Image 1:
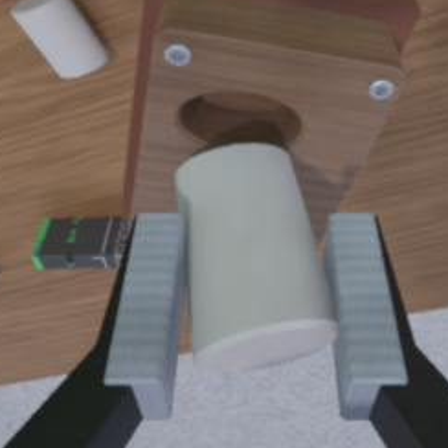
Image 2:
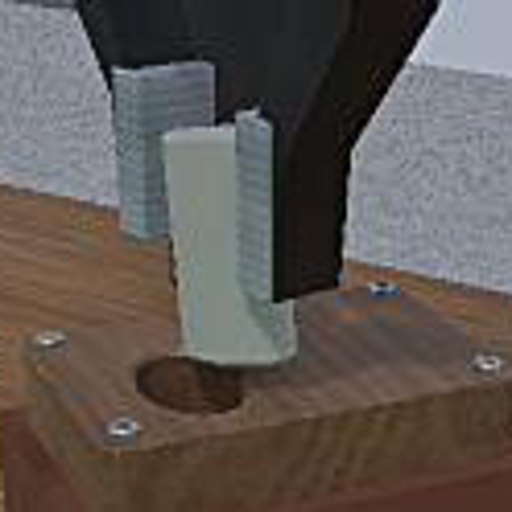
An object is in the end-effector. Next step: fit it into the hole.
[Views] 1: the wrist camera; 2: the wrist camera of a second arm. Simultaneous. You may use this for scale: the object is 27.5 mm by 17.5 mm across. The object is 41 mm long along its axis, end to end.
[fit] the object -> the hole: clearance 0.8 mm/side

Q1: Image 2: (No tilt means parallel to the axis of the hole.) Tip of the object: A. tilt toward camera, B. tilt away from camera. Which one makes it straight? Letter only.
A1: B
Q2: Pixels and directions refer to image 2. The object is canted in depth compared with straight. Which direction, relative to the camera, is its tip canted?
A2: Toward the camera
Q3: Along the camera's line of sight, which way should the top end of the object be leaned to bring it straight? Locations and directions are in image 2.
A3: Toward the camera
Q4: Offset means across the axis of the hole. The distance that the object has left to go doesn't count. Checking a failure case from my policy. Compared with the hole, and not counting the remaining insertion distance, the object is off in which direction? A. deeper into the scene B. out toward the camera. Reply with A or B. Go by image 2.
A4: A
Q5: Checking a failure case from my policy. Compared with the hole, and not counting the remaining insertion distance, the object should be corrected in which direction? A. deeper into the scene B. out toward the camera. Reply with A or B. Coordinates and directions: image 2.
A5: B
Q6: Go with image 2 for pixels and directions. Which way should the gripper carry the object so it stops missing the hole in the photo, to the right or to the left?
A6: It should carry it to the left.
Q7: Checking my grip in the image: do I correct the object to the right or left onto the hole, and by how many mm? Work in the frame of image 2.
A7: Left, 9.5 mm
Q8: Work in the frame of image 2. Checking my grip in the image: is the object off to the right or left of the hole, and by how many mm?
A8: Right, 9.5 mm
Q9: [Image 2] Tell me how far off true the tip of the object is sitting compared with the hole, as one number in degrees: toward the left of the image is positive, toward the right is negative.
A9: -5°
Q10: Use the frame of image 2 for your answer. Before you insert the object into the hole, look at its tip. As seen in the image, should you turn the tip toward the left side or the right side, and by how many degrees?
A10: The left side, 5 degrees
